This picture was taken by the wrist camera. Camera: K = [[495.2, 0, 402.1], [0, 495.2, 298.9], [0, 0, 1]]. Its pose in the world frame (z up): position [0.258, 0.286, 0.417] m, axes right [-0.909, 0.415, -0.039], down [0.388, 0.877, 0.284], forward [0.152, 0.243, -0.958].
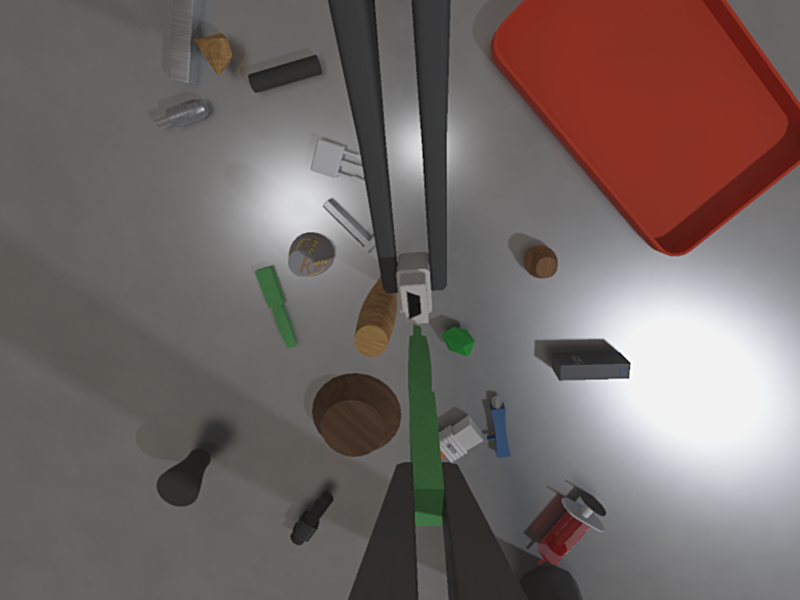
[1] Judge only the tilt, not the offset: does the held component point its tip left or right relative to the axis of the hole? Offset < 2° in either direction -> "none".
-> Left
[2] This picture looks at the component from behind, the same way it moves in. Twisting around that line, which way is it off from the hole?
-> Clockwise.
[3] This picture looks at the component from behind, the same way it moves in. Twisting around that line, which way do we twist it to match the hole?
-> Counterclockwise.
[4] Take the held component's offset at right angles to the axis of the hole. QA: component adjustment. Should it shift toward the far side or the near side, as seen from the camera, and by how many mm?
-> Near side, 10.9 mm
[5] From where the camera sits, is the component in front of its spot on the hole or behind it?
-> behind
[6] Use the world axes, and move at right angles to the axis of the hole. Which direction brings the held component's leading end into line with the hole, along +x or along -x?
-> -x
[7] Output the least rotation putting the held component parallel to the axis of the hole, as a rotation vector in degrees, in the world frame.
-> [1, 2, -1]
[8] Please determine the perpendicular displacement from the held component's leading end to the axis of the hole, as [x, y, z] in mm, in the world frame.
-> [-3.5, -10.0, 2.8]
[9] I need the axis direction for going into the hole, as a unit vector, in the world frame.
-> [-0.10, -0.23, -0.97]
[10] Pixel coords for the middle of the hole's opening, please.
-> [414, 305]
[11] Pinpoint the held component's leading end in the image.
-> [416, 332]
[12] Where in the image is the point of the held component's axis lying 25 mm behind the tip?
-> [419, 374]
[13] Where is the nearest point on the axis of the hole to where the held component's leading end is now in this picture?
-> [414, 307]
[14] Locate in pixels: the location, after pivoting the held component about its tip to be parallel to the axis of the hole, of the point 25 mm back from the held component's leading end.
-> [415, 375]
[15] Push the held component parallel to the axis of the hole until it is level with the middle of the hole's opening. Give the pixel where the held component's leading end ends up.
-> [416, 329]
